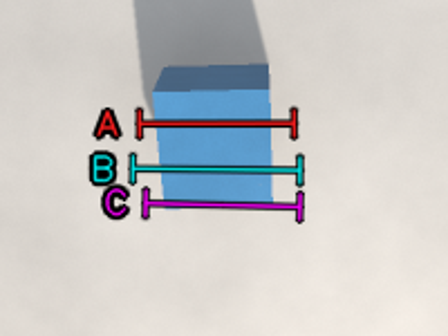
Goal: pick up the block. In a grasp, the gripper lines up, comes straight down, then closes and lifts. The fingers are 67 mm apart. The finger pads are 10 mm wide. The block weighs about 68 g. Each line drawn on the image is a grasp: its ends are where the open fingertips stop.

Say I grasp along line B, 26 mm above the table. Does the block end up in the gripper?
Yes.
